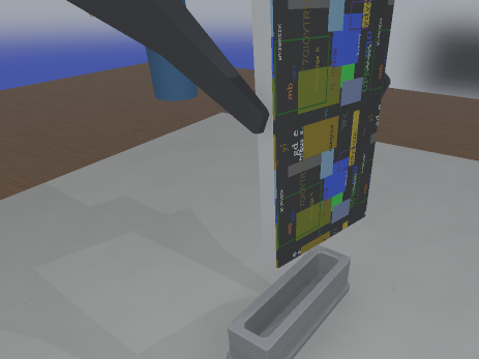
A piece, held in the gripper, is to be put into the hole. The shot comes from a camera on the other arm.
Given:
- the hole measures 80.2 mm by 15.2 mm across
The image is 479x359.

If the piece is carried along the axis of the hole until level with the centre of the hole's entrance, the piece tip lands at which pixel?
(315, 271)
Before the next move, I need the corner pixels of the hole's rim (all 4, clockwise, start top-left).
(241, 324), (319, 250), (340, 258), (265, 338)
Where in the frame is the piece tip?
(318, 237)
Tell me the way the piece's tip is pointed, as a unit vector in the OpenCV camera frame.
[0.01, 0.82, 0.57]
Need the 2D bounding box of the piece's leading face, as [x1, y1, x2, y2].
[264, 212, 364, 269]
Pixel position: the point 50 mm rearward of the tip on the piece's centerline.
(323, 153)
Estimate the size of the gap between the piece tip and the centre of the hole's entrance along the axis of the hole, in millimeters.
24.7 mm
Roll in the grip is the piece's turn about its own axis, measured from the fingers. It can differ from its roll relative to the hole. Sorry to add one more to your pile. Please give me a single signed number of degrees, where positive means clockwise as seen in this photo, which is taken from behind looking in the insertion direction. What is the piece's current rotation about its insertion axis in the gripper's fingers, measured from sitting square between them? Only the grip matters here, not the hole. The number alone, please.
-3
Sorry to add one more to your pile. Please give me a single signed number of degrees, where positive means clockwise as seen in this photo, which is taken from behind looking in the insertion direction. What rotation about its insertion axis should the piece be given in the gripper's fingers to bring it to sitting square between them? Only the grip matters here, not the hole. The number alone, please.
3
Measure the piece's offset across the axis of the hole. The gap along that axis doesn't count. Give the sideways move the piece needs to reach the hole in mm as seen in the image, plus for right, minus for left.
-10.9 mm
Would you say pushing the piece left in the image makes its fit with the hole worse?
No
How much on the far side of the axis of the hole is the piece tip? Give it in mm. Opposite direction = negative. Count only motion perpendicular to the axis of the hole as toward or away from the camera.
+16.8
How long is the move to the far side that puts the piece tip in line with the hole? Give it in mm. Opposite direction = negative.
-16.8
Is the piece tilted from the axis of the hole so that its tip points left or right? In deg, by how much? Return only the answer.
right, 2°
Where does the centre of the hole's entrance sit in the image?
(296, 287)
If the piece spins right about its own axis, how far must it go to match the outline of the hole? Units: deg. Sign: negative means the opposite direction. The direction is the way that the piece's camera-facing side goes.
+11
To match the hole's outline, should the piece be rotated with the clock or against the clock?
against
